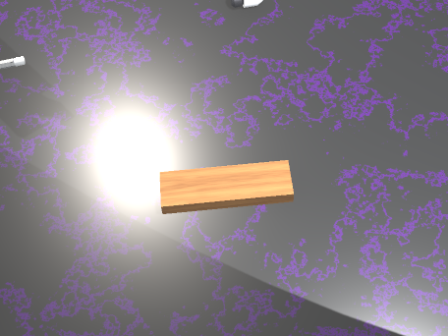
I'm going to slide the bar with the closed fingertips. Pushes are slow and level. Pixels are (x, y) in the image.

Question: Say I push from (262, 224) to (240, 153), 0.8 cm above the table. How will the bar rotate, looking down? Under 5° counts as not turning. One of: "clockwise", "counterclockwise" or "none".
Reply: counterclockwise

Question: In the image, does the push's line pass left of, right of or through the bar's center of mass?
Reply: Right of it

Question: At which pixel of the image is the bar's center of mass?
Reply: (226, 186)

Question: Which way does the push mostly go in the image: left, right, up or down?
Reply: up
